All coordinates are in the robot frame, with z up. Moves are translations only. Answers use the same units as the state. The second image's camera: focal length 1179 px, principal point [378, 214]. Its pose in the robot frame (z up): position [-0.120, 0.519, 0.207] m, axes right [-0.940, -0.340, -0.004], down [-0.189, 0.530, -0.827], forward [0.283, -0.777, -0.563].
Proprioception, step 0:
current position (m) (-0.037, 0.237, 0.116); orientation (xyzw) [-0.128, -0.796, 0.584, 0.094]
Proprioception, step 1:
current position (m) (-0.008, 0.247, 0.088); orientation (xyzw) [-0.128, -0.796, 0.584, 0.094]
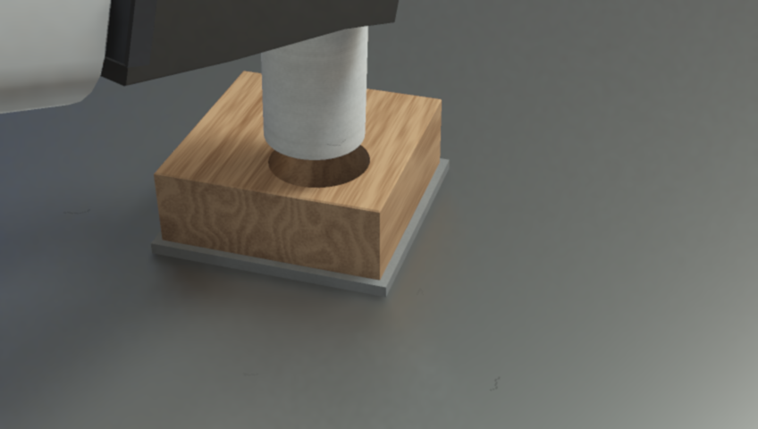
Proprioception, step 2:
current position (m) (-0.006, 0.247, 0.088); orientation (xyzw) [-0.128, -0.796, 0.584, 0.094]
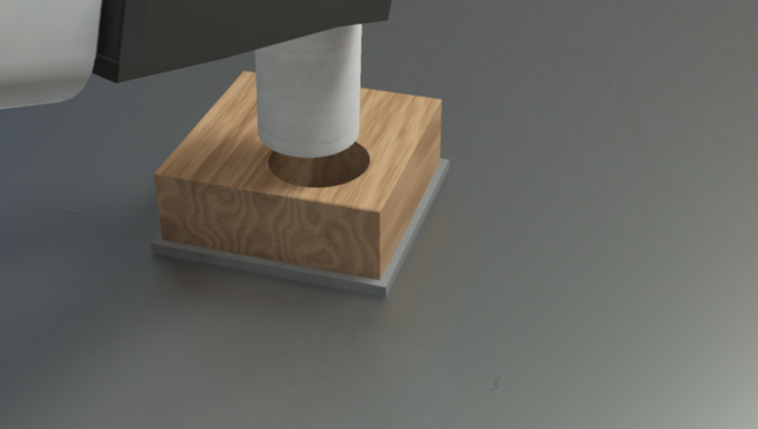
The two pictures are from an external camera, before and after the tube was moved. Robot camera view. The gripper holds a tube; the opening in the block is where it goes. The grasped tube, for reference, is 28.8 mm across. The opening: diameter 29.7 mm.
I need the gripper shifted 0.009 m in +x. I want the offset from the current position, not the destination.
(0.009, 0.000, 0.000)

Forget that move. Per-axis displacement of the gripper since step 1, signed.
(0.002, 0.000, 0.000)
